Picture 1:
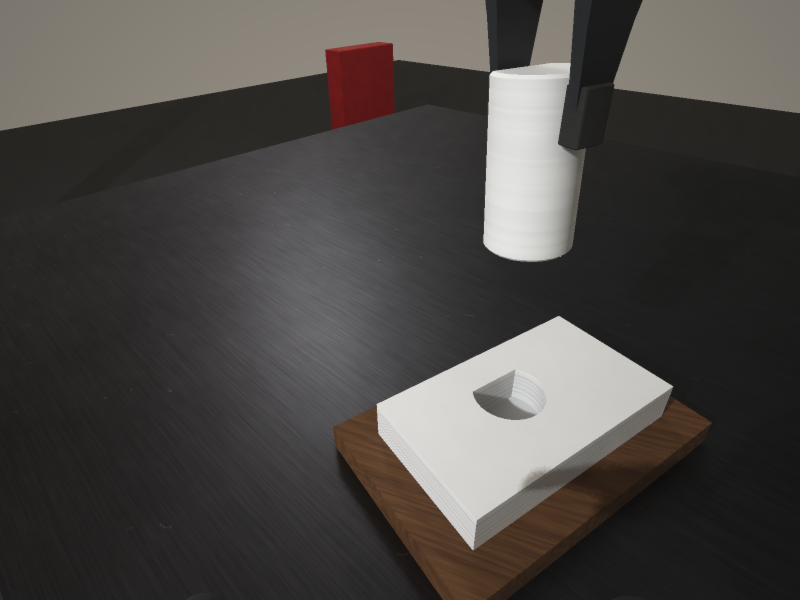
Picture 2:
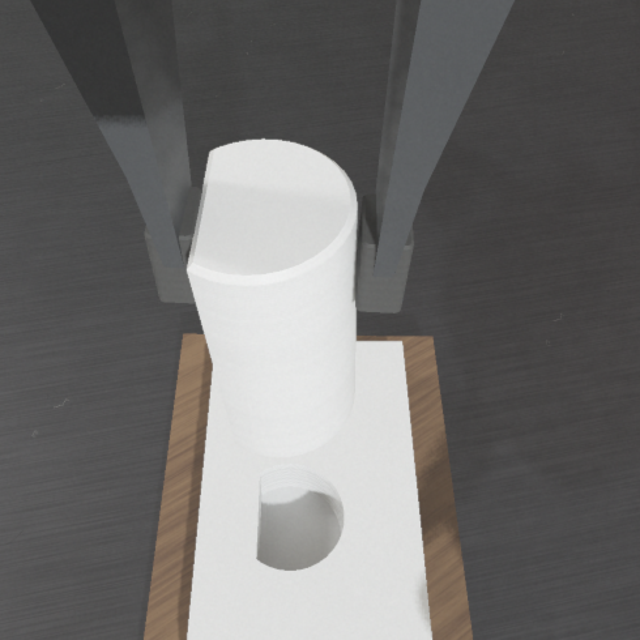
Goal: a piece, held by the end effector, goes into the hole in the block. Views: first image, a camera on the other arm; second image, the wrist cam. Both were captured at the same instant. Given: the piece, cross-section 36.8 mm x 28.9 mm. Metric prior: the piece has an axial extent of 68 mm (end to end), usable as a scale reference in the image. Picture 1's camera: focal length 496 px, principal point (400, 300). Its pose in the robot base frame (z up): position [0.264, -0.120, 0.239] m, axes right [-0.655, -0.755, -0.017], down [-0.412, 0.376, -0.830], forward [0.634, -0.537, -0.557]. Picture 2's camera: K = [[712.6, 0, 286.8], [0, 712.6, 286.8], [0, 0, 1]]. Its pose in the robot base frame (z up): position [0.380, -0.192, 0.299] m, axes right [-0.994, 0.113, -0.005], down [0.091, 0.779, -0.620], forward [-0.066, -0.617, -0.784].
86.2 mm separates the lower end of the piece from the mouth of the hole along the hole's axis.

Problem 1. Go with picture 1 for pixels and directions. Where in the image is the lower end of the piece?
(526, 243)
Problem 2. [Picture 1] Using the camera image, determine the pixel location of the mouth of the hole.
(509, 392)
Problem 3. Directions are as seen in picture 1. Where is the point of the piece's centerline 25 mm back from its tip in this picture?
(531, 186)
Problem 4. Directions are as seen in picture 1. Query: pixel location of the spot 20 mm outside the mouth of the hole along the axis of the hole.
(513, 363)
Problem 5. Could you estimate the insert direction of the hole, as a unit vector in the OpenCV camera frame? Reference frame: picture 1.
[0.02, 0.83, 0.56]
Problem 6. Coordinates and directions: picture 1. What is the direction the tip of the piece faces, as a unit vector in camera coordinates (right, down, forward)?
[0.05, 0.86, 0.51]
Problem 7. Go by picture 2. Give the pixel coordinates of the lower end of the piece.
(282, 392)
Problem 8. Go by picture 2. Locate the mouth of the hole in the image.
(290, 514)
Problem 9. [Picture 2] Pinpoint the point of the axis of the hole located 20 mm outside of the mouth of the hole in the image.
(289, 492)
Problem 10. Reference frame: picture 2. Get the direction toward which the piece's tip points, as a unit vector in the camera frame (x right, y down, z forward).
[0.07, 0.62, 0.78]
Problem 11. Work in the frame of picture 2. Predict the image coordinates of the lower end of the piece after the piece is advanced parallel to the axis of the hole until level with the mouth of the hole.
(285, 516)
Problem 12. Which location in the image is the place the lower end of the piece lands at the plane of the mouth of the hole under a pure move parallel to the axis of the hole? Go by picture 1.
(506, 390)
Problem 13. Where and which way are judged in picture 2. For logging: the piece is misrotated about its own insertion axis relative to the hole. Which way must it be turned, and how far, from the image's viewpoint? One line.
counterclockwise 3 degrees
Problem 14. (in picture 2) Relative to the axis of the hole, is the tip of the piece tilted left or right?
right
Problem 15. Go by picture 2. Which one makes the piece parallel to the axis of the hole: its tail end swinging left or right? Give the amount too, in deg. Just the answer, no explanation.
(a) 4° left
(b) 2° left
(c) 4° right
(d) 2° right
c
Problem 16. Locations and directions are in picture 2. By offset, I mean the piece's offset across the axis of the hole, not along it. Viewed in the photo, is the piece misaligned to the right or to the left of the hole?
Left
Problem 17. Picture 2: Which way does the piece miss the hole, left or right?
left
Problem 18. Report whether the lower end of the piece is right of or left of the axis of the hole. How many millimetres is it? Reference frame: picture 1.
1.7 mm left
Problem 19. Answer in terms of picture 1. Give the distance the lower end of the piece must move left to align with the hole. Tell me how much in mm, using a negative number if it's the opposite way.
-1.7
